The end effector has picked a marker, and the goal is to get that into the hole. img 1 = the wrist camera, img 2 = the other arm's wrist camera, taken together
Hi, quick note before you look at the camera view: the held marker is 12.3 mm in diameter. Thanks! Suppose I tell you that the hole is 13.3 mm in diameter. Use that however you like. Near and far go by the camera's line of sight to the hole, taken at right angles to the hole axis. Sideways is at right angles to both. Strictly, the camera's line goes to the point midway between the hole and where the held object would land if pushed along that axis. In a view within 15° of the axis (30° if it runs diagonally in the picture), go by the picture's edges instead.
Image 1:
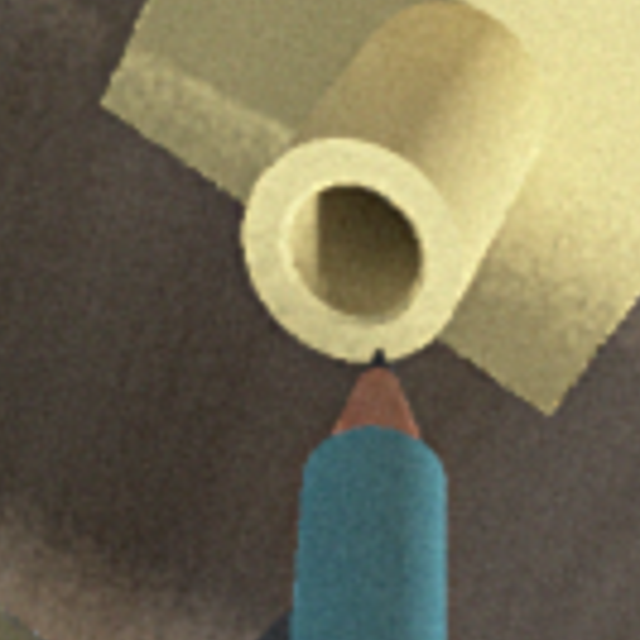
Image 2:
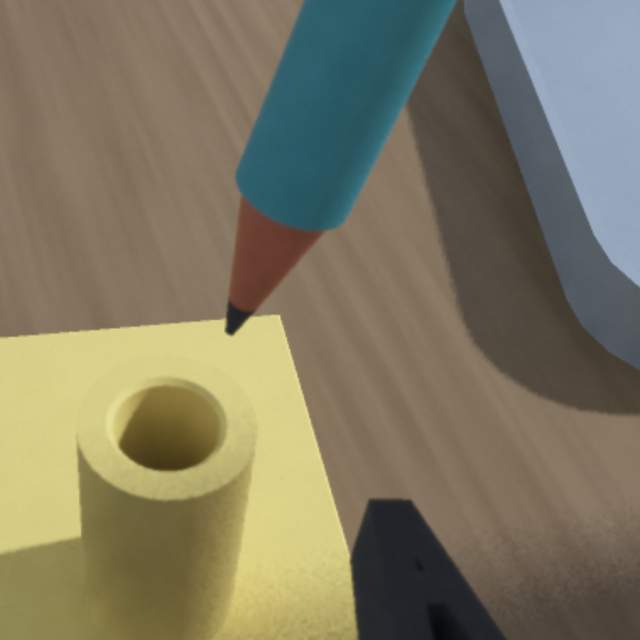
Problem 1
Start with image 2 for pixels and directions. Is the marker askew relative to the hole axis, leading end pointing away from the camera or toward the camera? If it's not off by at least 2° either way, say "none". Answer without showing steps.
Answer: toward

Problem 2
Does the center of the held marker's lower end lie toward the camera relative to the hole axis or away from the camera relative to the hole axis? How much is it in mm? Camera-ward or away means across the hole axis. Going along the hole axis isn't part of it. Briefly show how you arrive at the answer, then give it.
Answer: Image 2: leading end at (229, 331), hole at (166, 423)
Image 1: leading end at (379, 354), hole at (352, 255)
Let g be the gap along the axis, d the offset away from image 2's camera, and s the offset to the right in image 2
s ≈ 6.6 mm
In image 2 it looks 10.7 mm out along the axis: 0.61 g + 0.79 d - 0.03 s = 10.7
In image 1 it looks 5.7 mm out along the axis: 0.48 g - 0.86 d + 0.16 s = 5.7
Solving: g = 14.4 mm, d = 2.7 mm
Answer: away, 2.7 mm

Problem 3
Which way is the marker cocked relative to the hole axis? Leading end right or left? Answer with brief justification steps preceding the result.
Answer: Leading end at (229, 331)
30 mm back along its center line: (328, 111)
If it were straight, that would be at (252, 115)
The difference has a component of 77.2 px right
At about 10.59 px/mm, that's 77.2 / 10.59 = 7.3 mm
Its back end leans asin(7.3 / 30) = 14° that way, so its leading end points left
Answer: left

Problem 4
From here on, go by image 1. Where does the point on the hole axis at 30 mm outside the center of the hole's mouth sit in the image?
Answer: (257, 399)

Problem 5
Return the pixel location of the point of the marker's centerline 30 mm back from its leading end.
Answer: (371, 557)

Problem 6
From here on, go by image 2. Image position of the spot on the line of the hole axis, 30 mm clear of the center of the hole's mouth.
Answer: (175, 242)

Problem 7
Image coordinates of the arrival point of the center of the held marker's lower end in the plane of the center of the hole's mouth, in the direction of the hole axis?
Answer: (221, 410)

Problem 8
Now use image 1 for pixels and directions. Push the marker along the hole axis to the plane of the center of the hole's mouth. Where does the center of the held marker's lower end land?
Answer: (417, 288)
